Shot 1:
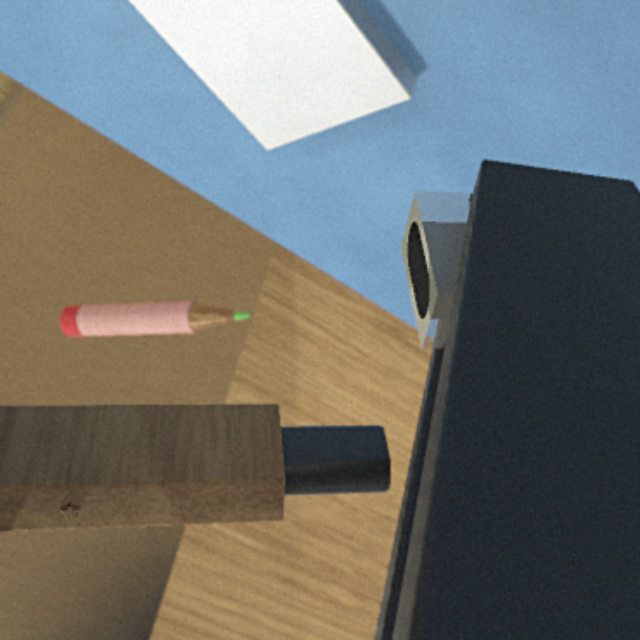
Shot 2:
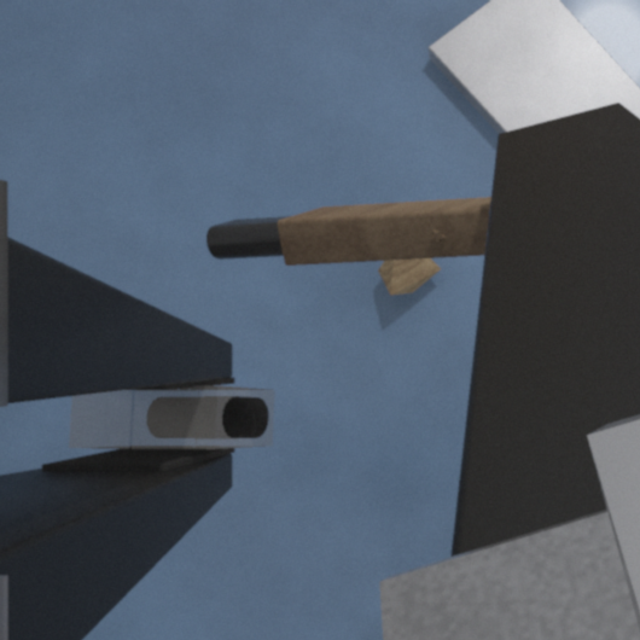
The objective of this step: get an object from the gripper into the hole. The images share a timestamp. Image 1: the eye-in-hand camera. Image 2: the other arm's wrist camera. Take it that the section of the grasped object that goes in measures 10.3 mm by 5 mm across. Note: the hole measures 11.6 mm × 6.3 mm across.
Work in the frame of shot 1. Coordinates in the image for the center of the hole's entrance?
(418, 269)

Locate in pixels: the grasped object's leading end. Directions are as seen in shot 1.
(385, 458)

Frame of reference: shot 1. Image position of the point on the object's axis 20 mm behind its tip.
(211, 461)

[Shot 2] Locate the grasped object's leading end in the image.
(225, 239)

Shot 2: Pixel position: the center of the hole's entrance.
(246, 417)

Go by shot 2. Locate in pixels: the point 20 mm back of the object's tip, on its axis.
(358, 231)

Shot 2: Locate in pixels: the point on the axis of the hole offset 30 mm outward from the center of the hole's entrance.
(433, 417)

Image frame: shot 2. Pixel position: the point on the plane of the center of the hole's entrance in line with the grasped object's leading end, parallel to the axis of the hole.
(222, 239)

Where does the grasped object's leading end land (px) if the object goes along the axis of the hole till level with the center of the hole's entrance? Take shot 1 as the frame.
(389, 457)

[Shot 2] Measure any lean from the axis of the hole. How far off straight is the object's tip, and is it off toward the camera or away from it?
4°, toward the camera

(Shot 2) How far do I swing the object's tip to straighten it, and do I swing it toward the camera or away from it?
4°, away from the camera

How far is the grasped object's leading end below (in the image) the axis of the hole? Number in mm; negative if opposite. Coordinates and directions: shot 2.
-26.7

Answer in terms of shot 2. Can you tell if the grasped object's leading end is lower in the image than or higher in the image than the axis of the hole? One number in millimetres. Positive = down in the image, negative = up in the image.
-26.7

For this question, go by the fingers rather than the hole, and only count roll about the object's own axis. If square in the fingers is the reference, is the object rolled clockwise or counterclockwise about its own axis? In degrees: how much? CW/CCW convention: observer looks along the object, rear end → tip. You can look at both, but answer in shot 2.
31 degrees clockwise

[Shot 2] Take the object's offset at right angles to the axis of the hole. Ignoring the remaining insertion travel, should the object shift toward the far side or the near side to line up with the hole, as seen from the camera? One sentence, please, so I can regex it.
It should shift toward the far side.

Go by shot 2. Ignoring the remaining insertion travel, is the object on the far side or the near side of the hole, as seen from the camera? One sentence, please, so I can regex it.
It is on the near side.

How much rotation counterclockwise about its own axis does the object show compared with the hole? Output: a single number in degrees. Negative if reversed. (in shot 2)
23

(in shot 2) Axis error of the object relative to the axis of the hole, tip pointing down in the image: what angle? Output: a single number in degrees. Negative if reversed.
1

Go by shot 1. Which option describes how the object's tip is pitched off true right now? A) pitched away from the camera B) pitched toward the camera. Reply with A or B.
B

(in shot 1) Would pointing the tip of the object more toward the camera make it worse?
Yes

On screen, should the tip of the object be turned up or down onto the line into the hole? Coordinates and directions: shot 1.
up

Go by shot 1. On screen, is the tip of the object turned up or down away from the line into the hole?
down
